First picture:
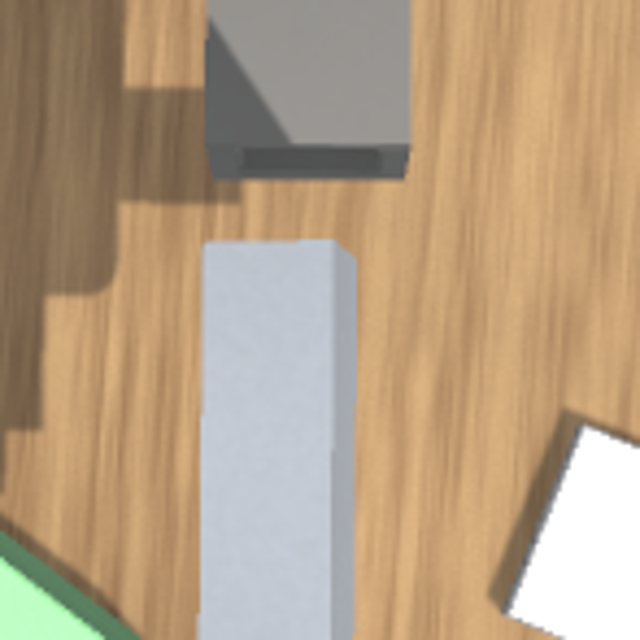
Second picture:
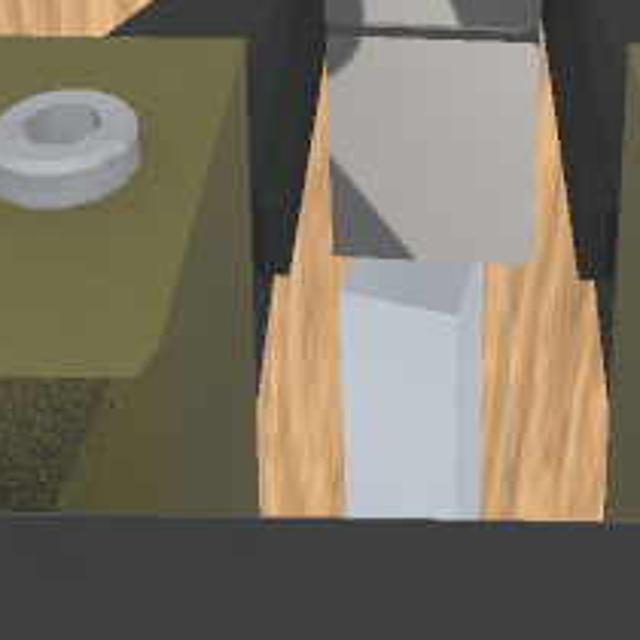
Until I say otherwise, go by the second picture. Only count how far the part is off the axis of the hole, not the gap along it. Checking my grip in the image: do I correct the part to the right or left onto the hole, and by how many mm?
Right, 1.6 mm
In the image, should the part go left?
No
